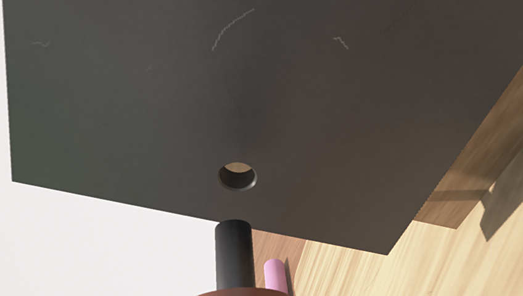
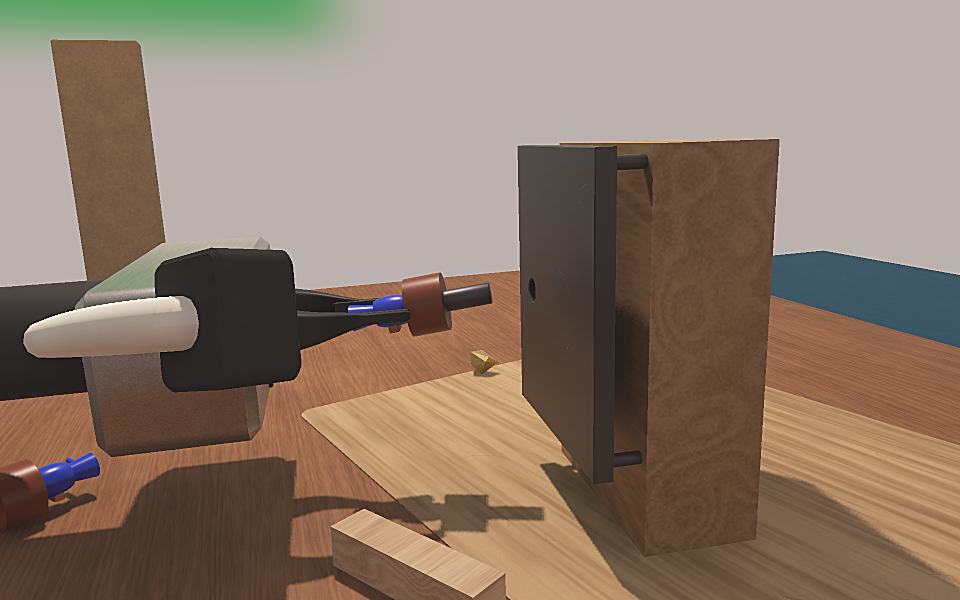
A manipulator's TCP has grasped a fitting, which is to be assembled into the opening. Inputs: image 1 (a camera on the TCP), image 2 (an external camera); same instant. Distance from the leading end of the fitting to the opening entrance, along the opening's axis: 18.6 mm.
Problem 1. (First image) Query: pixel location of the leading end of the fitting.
(233, 227)

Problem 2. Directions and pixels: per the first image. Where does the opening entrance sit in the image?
(237, 177)

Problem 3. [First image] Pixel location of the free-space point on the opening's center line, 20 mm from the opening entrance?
(233, 231)

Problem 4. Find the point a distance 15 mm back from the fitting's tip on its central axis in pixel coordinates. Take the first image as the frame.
(236, 285)

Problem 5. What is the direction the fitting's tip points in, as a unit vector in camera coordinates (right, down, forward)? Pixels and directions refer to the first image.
[-0.08, -0.82, 0.56]

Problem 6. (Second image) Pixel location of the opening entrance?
(532, 290)

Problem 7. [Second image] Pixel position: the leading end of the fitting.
(490, 292)

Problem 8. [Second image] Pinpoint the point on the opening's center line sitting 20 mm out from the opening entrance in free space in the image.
(487, 293)

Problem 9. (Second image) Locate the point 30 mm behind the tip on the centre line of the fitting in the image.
(423, 305)

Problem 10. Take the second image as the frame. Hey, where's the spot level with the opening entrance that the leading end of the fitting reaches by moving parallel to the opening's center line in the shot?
(532, 289)

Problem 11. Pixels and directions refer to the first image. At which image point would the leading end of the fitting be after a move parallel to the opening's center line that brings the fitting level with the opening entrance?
(236, 177)

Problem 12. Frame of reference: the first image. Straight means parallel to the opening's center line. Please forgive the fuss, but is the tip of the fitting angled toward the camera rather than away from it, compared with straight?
Yes

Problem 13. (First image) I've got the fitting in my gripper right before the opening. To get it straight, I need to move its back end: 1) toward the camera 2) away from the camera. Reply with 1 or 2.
1

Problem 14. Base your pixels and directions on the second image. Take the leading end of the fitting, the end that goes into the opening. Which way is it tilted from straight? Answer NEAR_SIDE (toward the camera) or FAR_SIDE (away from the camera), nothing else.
NEAR_SIDE

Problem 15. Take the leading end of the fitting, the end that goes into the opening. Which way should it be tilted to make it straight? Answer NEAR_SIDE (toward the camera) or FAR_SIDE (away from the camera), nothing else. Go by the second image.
FAR_SIDE
